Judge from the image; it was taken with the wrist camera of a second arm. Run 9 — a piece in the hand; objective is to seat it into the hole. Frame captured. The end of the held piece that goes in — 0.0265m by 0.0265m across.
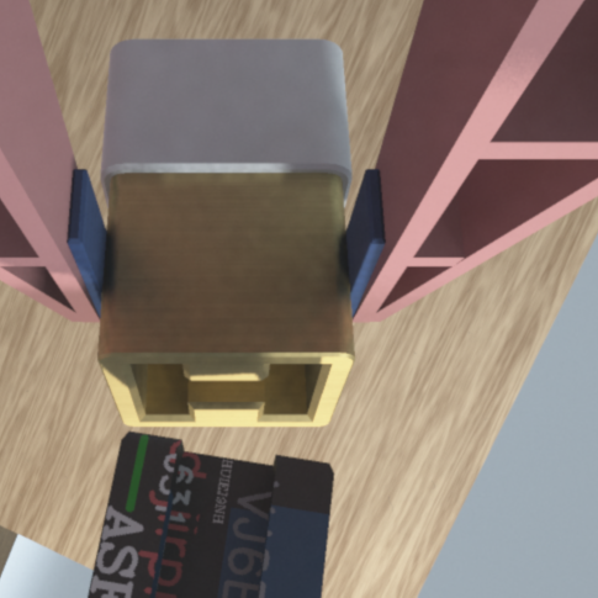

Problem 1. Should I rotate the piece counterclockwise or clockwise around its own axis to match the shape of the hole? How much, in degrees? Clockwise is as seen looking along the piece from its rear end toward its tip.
0°
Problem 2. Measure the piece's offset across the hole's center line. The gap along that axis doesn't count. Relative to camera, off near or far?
Near
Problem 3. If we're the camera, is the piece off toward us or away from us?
toward us
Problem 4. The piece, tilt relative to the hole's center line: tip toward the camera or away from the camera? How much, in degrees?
toward, 2°
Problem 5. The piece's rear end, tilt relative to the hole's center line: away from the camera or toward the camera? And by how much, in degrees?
away, 2°
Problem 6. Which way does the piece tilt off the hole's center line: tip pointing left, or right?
right
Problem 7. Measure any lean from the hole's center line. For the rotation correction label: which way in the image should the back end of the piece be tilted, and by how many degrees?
Right, 9°
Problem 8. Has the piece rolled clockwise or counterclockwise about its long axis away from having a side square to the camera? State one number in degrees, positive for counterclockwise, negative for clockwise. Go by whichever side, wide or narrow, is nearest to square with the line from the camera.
2
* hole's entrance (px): (226, 396)
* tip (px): (228, 466)
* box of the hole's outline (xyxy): [130, 365, 323, 420]
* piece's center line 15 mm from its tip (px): (210, 581)
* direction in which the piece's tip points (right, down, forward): [0.16, -0.90, 0.41]
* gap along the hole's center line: 12.0 mm
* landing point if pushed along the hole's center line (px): (228, 383)
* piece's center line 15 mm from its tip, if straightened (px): (228, 582)
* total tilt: 9°
